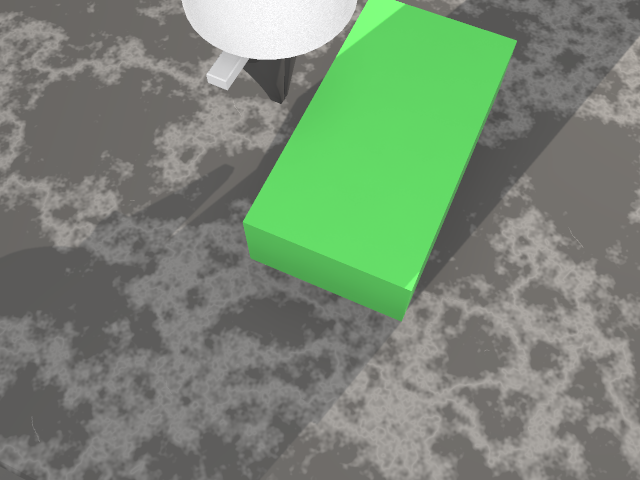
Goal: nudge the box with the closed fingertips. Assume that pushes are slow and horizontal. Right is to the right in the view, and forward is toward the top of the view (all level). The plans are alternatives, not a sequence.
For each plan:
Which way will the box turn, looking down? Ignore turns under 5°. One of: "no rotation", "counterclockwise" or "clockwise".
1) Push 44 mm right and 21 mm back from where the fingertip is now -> no rotation
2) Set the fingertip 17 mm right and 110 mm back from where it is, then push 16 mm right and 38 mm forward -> no rotation
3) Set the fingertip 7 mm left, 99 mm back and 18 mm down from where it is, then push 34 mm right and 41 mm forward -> no rotation
